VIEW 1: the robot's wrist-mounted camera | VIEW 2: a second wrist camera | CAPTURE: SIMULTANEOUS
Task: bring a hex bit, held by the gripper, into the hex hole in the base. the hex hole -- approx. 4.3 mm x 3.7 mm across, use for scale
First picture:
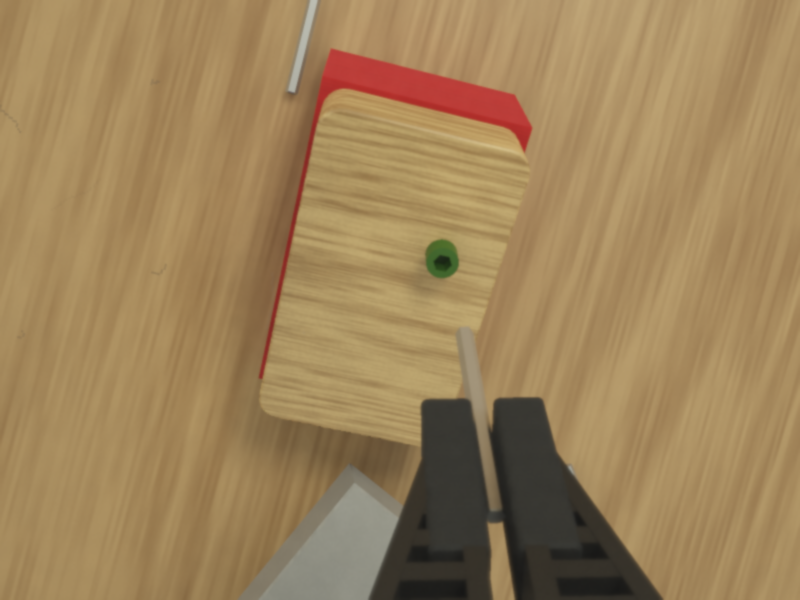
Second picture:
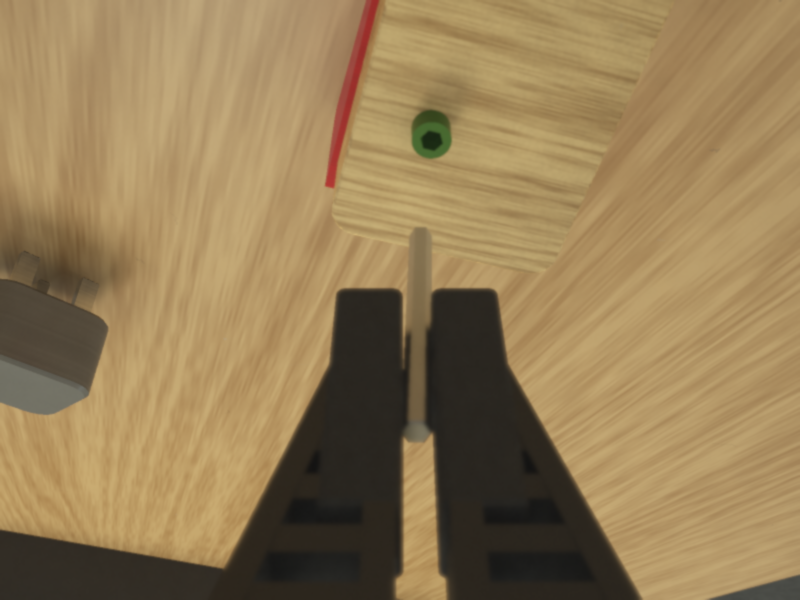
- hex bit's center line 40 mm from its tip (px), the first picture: [489, 483]
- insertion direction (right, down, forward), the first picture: [-0.01, -0.44, 0.90]
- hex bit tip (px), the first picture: [464, 332]
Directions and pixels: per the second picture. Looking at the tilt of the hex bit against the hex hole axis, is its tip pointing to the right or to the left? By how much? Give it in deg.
right, 1°
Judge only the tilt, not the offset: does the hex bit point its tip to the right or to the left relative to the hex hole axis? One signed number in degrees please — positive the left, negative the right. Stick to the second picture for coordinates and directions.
-1
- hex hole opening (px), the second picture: [431, 140]
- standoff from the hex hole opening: 31.6 mm
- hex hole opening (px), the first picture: [442, 263]
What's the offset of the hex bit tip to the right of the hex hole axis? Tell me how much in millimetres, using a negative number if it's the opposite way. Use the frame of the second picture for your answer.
-2.3
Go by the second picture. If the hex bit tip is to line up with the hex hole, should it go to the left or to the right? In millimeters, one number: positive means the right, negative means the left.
2.3
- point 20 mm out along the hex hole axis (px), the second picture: [434, 198]
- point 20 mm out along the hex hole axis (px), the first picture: [447, 303]
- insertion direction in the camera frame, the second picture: [0.01, -0.61, 0.80]
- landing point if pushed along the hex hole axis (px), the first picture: [453, 264]
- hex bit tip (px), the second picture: [420, 235]
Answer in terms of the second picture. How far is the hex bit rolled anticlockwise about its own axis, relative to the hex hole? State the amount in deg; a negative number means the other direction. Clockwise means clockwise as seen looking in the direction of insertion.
15
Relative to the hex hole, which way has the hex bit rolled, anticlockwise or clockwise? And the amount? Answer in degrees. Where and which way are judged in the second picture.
anticlockwise, 15°
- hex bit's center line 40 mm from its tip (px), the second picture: [417, 394]
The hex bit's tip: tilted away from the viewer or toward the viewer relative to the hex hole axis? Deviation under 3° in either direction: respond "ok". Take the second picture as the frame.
away
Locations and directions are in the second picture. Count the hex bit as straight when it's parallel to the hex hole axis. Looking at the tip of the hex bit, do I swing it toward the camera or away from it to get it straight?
Toward
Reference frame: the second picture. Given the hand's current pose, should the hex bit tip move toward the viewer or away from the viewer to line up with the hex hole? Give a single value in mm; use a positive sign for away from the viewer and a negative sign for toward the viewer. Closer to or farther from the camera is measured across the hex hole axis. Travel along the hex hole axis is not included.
0.5
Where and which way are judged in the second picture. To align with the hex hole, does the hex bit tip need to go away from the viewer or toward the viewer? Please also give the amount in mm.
away, 0.5 mm
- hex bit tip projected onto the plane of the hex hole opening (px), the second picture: [418, 138]
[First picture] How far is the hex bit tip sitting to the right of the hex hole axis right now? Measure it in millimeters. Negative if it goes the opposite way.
2.3
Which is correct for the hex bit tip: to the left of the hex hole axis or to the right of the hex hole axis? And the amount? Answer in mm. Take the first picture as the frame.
right, 2.3 mm
